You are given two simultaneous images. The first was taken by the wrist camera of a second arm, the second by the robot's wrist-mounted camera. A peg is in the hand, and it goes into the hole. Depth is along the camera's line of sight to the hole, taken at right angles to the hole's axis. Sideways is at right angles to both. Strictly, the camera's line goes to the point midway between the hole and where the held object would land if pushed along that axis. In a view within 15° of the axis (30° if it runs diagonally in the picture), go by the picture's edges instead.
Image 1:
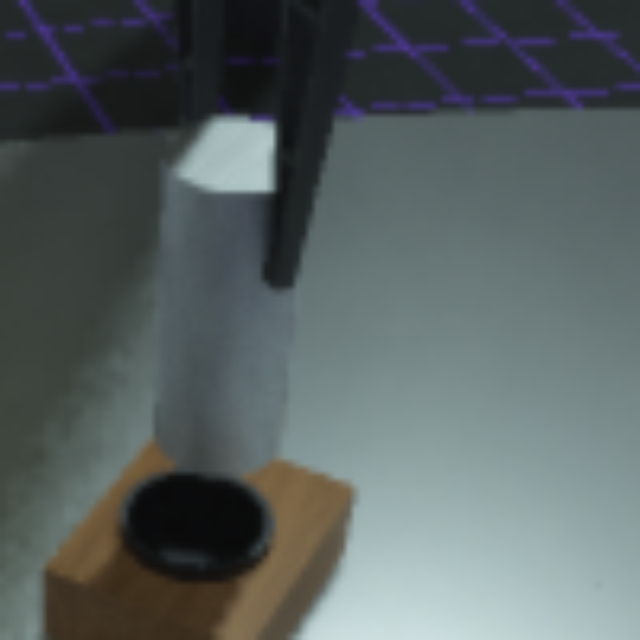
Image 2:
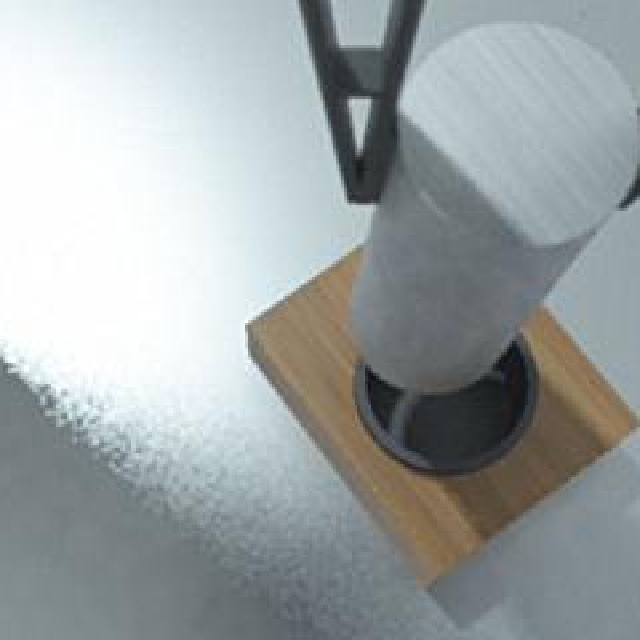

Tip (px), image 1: [218, 434]
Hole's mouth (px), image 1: [197, 517]
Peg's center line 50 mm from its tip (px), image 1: [232, 230]
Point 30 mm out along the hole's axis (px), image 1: [207, 402]
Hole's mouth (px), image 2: [446, 381]
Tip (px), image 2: [428, 315]
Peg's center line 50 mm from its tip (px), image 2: [490, 193]
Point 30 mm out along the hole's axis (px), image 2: [475, 326]
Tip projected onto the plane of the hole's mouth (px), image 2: [417, 346]
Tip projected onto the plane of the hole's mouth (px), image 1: [212, 494]
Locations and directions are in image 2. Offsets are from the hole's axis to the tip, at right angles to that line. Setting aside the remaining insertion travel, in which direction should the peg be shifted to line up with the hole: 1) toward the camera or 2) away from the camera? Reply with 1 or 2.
1
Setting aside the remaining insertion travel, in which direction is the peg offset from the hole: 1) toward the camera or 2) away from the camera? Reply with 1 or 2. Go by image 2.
2
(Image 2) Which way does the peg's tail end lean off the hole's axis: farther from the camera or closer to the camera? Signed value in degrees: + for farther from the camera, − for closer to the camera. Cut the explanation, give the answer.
-1.1
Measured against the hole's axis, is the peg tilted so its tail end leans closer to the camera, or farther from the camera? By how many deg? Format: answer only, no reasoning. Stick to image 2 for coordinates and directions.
Closer, 1.1°
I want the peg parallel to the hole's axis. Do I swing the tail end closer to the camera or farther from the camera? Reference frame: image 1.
Farther
